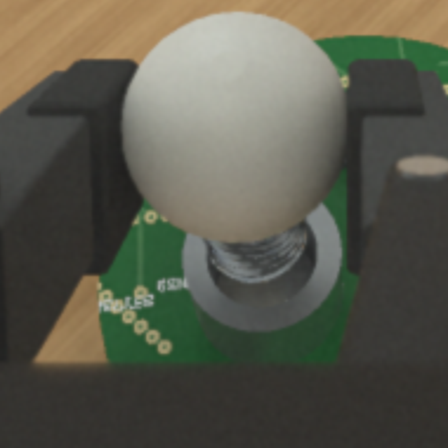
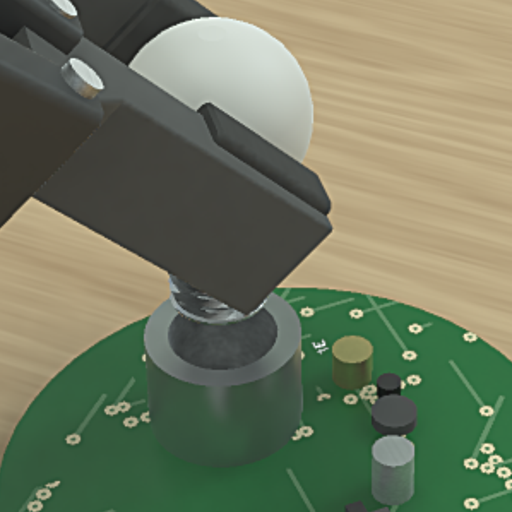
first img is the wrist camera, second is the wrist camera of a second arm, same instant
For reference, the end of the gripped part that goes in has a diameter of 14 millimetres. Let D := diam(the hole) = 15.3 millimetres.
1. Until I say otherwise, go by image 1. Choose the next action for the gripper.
It's lined up and straight, so guide it straight in.
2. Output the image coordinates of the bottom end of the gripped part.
(256, 235)
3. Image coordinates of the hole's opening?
(262, 252)
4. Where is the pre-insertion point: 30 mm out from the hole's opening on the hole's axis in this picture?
(245, 152)
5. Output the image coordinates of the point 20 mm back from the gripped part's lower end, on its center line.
(244, 165)
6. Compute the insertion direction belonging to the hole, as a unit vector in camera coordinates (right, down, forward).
[0.00, 0.59, 0.80]
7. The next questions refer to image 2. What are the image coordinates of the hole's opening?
(222, 332)
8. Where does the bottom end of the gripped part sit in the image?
(219, 295)
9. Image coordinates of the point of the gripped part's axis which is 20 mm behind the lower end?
(216, 177)
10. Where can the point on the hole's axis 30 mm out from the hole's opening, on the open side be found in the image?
(216, 157)
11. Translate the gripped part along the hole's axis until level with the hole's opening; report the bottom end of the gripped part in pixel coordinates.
(220, 331)
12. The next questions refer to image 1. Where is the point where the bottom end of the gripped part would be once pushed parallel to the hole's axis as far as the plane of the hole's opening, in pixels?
(259, 254)
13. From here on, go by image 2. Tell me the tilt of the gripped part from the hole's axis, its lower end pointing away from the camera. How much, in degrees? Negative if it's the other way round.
0
